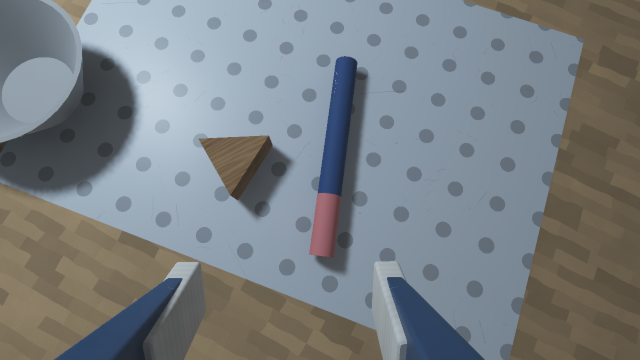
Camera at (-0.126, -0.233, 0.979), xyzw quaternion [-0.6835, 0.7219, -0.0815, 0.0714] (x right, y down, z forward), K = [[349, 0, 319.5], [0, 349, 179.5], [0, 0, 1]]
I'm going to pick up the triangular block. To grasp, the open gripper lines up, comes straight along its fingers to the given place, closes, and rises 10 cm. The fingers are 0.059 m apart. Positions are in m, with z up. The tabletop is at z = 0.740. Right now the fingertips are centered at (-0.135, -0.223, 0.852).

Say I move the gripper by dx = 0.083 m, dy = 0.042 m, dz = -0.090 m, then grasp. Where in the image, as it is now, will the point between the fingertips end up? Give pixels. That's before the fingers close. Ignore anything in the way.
(229, 146)

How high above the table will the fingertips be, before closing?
0.022 m

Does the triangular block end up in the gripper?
No
